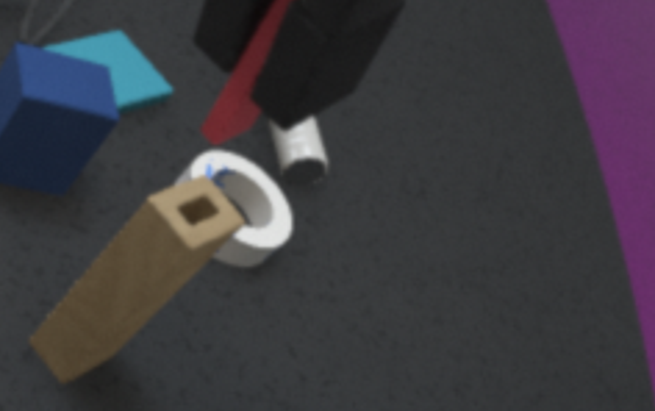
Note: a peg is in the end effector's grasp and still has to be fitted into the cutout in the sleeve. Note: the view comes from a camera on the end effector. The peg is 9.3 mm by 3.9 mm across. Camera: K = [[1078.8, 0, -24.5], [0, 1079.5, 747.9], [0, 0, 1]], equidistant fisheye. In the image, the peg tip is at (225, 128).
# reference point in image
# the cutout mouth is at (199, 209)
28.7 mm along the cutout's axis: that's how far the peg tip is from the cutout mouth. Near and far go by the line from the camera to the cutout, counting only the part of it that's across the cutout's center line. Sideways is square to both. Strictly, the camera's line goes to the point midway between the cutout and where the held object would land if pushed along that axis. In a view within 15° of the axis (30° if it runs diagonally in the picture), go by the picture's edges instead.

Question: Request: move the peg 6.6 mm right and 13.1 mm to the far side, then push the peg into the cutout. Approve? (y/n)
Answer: No. Tilt the peg's rear end 7° right and 13° to the far side, pivoting on its tip. Then make that move, and slide it straight in.

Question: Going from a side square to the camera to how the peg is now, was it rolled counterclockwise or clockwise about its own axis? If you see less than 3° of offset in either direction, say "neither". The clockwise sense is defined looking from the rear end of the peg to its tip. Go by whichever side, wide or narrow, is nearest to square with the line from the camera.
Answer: clockwise
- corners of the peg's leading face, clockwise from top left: (199, 129), (236, 111), (251, 127), (214, 145)
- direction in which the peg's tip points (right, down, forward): [-0.14, 0.07, 0.99]
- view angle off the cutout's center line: 51°
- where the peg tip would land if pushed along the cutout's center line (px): (145, 218)
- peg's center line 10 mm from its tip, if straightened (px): (257, 93)
